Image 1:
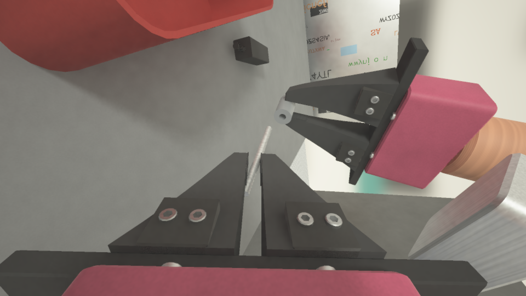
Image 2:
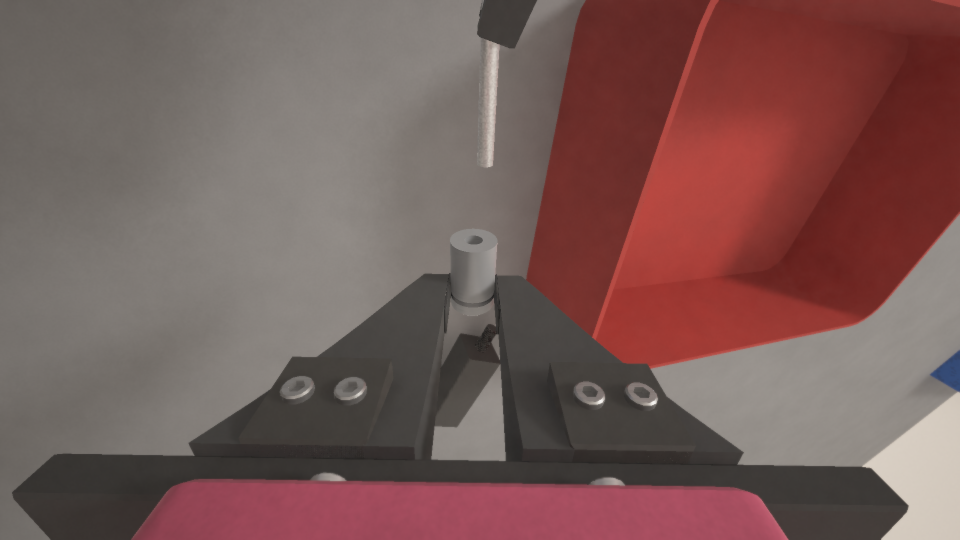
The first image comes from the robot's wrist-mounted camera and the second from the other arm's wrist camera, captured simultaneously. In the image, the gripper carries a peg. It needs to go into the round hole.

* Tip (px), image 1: (268, 128)
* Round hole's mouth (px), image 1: (282, 116)
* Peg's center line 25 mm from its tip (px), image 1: (259, 153)
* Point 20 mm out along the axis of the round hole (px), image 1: (276, 133)
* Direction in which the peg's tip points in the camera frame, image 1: [0.24, -0.65, 0.72]
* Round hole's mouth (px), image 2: (473, 239)
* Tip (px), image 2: (484, 164)
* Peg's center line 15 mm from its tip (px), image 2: (487, 104)
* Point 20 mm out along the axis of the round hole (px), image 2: (475, 171)
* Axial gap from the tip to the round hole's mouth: 19.9 mm
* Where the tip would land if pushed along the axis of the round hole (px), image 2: (482, 230)
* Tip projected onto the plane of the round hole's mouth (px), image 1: (275, 112)
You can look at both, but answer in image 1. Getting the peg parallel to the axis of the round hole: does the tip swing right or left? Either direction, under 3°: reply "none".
none
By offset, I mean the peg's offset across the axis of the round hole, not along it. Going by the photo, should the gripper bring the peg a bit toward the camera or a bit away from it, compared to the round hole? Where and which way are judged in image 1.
A bit away from the camera, 1.1 mm.
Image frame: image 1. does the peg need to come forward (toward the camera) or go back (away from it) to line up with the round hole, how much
back, 1.1 mm
